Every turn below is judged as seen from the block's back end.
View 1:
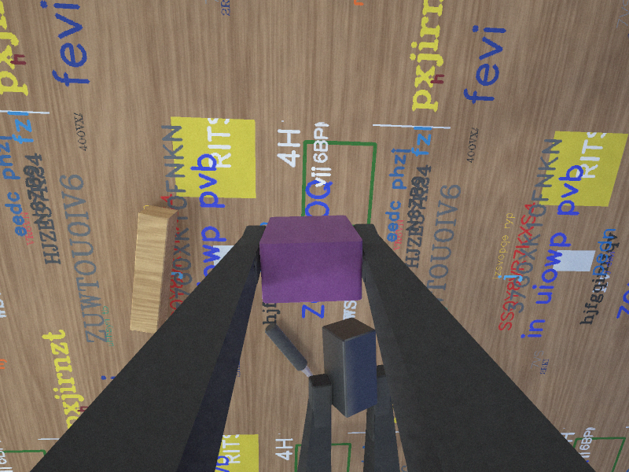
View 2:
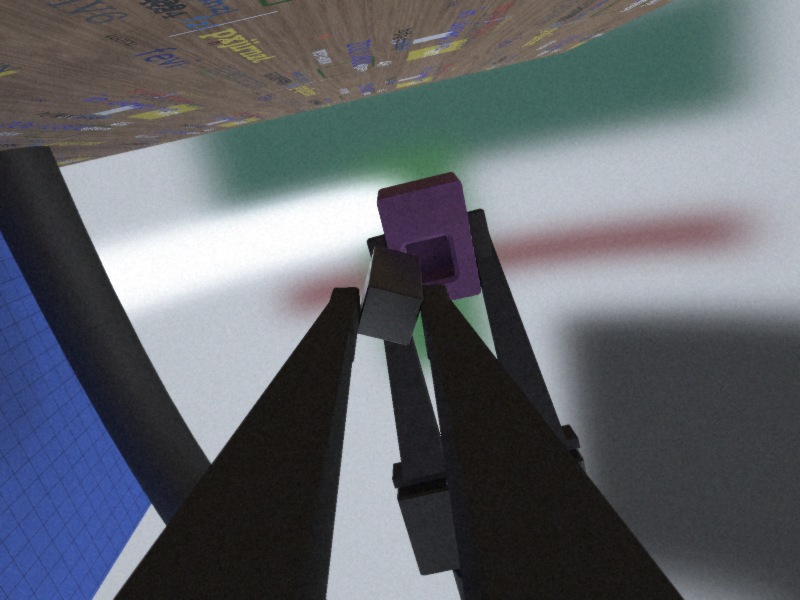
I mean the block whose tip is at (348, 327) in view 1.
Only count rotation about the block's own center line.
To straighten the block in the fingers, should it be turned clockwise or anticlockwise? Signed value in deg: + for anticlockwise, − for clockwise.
16

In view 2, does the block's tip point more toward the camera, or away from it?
Away
